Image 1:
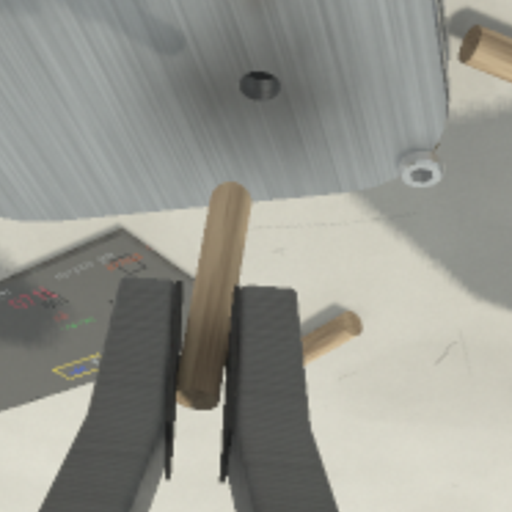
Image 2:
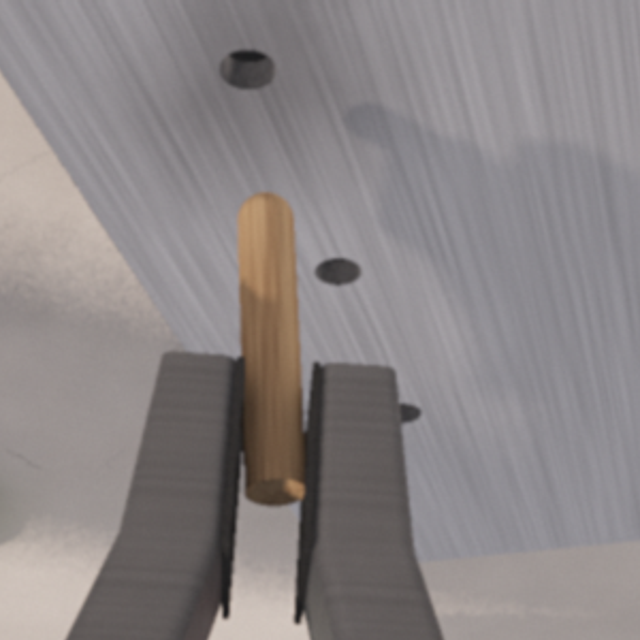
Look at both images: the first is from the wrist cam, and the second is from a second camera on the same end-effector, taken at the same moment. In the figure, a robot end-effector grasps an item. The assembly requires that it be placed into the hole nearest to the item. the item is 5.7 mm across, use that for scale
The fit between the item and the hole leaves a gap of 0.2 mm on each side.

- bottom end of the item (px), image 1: (233, 186)
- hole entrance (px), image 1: (259, 86)
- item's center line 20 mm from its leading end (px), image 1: (211, 311)
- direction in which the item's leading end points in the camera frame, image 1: [0.15, -0.88, 0.45]
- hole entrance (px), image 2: (247, 70)
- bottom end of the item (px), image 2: (265, 198)
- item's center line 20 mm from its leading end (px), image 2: (271, 371)
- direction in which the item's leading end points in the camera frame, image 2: [-0.04, -0.90, 0.44]
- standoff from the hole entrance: 17.3 mm
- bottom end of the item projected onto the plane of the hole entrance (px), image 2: (268, 65)
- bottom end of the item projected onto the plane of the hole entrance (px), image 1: (243, 88)
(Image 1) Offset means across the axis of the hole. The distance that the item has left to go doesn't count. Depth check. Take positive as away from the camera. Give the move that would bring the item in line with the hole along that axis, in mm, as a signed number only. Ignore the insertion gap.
-0.8
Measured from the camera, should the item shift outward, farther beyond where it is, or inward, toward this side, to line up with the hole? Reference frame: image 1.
Inward
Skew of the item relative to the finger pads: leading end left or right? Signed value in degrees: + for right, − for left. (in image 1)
5
